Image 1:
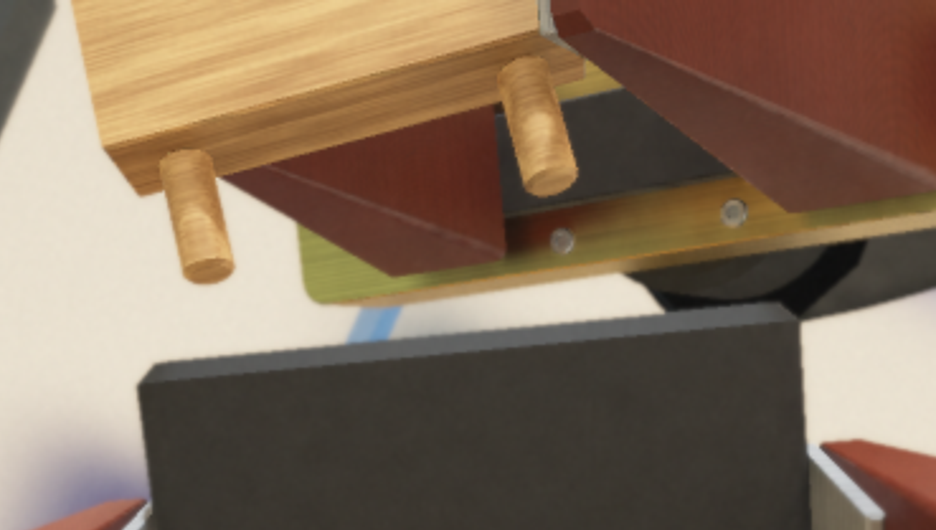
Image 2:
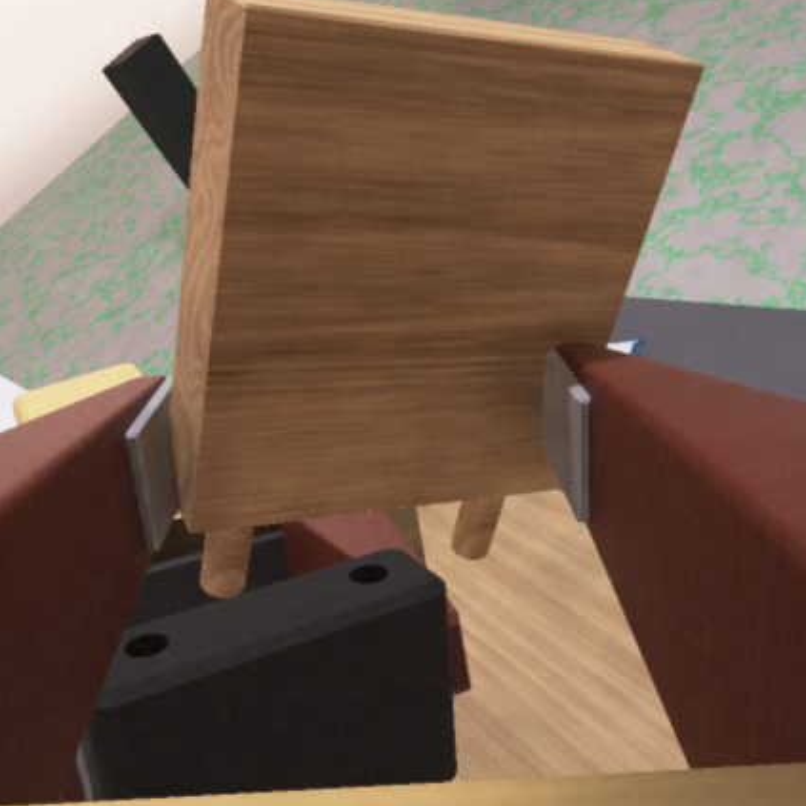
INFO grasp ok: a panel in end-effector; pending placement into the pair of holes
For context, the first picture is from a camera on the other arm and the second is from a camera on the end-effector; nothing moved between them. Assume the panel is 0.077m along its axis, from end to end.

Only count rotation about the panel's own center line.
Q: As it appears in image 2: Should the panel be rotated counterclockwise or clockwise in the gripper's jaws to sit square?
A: Clockwise
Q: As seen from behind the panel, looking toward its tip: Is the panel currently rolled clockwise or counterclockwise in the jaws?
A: Counterclockwise
